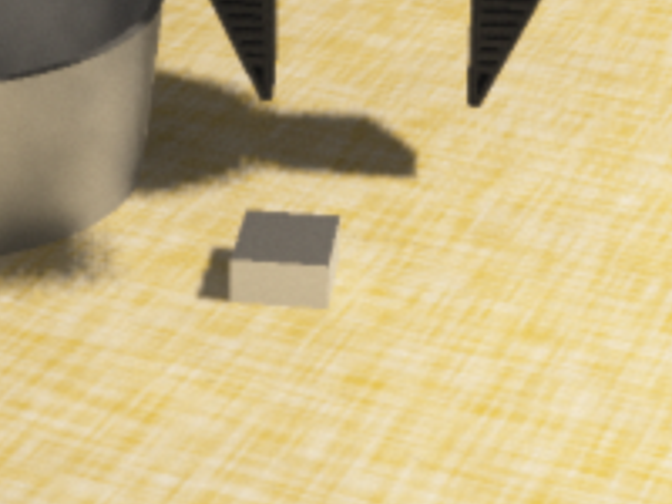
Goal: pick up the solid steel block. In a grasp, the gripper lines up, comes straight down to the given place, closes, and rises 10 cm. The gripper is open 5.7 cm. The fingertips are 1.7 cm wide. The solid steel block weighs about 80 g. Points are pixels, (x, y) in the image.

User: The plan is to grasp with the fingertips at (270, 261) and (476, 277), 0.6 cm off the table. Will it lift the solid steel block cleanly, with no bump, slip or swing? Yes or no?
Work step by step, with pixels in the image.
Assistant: Way in: a finger hits the solid steel block at (251, 254).
Answer: No
